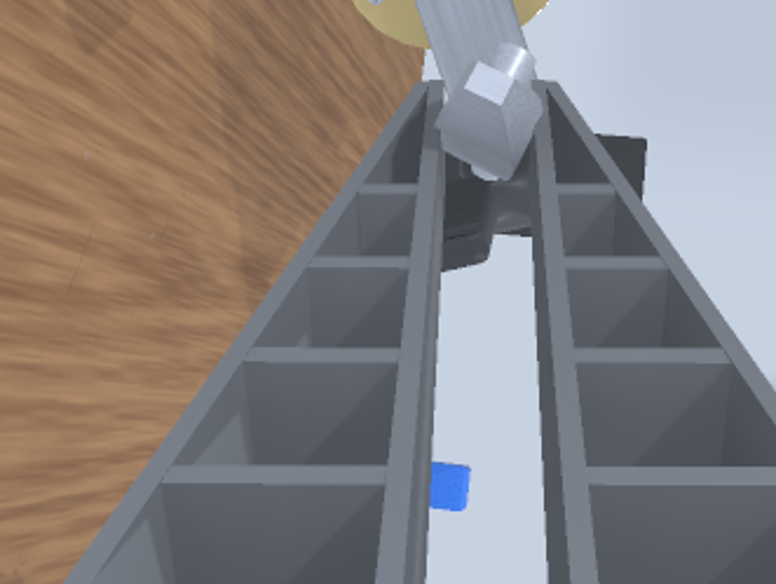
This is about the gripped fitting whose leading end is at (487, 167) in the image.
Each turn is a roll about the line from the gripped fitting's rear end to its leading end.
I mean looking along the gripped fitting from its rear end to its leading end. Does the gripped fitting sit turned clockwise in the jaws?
yes
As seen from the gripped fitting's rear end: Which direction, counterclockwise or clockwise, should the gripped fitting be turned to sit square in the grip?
counterclockwise
